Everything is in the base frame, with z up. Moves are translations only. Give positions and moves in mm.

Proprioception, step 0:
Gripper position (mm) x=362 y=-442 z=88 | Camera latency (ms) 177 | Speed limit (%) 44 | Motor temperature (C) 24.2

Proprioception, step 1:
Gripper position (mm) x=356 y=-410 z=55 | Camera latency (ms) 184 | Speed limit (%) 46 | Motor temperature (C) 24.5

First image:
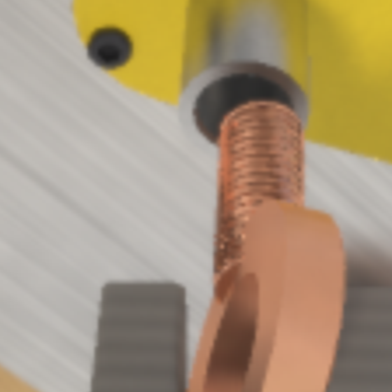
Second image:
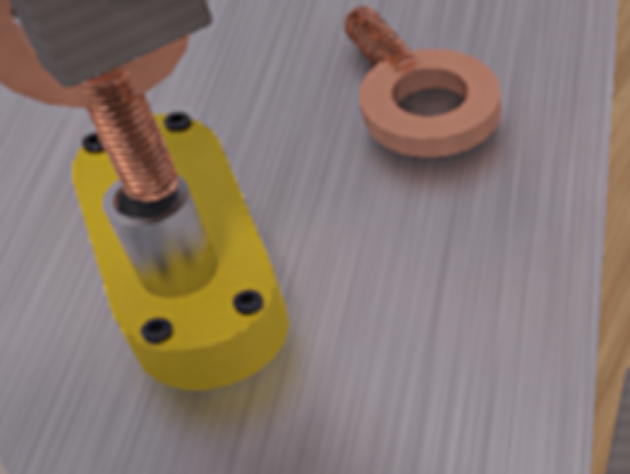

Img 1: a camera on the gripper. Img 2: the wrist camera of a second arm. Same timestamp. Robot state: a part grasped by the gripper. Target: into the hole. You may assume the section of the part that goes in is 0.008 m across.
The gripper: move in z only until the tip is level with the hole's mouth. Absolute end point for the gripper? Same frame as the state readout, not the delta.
x=356 y=-410 z=55
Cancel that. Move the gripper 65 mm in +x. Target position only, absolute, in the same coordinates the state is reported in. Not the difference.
x=421 y=-410 z=55
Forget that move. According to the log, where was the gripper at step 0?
x=362 y=-442 z=88
